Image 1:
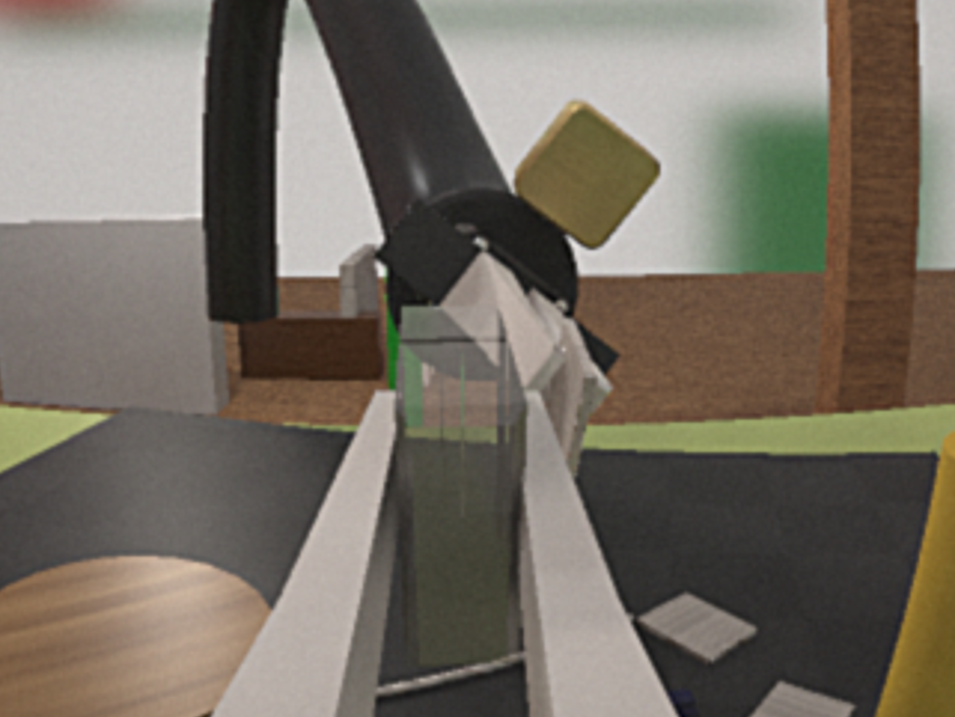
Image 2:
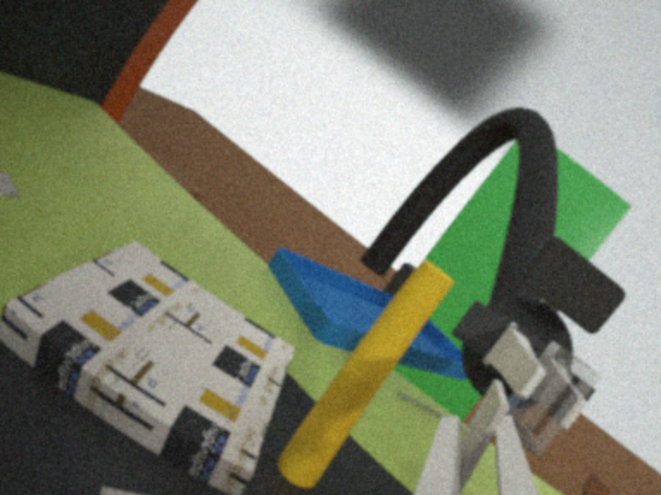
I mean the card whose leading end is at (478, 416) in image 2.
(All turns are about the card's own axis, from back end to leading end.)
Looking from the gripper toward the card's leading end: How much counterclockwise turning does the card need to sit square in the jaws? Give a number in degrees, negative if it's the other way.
30
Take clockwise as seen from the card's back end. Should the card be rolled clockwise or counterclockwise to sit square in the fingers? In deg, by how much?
Counterclockwise, 30°
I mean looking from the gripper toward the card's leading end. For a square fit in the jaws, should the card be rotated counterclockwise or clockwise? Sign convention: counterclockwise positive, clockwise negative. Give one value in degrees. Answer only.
30
